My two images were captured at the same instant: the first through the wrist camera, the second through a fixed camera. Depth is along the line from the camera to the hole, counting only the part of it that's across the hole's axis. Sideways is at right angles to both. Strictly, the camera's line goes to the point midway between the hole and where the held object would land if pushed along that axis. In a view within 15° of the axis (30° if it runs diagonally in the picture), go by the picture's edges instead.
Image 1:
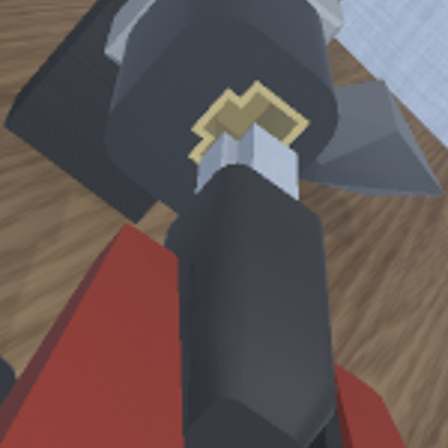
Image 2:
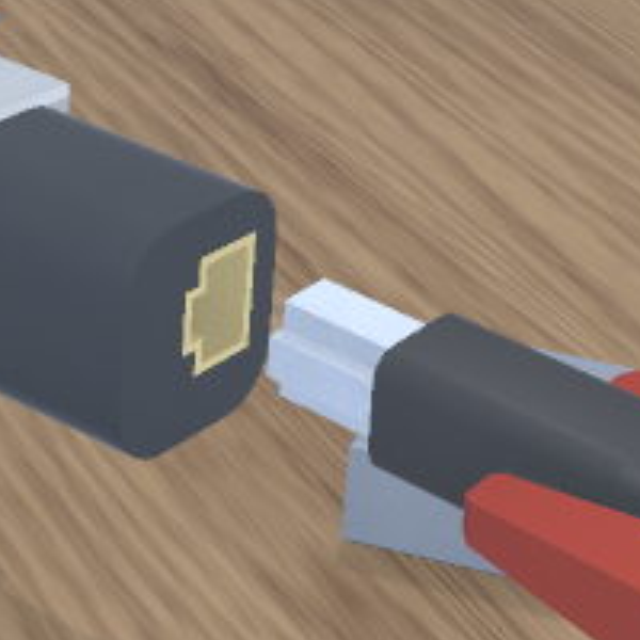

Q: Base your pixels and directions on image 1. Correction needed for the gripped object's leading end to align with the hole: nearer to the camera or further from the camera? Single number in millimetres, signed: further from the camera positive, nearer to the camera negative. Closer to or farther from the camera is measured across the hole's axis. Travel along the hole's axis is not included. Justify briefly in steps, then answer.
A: Image 1: tip at (247, 170), hole at (248, 139)
Image 2: tip at (299, 335), hole at (224, 303)
Let g be the gap along the axis, d the offset away from image 1's camera, and s the offset to the right in image 1
s ≈ -0.3 mm
In image 1 it looks 3.8 mm out along the axis: 0.44 g + 0.9 d = 3.8
In image 2 it looks 8.8 mm out along the axis: 0.84 g + 0.52 d + 0.14 s = 8.8
Solving: g = 11.3 mm, d = -1.3 mm
Answer: +1.3

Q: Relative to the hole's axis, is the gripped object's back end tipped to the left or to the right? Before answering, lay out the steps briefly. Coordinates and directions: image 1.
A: Tip at (247, 170)
30 mm back along its center line: (240, 310)
If it were straight, that would be at (248, 310)
The difference has a component of 8.5 px to the left
At about 9.91 px/mm, that's 8.5 / 9.91 = 0.9 mm
Its back end leans asin(0.9 / 30) = 2° that way, so its tip points to the right
Answer: left

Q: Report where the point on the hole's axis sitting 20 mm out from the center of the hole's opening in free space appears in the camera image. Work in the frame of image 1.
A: (250, 214)

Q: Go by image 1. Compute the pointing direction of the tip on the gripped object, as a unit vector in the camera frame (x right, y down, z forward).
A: [0.05, -0.26, 0.96]

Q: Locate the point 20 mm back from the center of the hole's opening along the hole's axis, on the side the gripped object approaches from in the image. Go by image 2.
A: (370, 366)

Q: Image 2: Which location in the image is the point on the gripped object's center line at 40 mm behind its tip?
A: (607, 480)

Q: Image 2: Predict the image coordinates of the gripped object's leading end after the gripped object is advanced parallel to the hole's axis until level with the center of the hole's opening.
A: (219, 300)

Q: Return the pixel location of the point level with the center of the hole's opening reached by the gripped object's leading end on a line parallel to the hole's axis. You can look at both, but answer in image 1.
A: (246, 131)
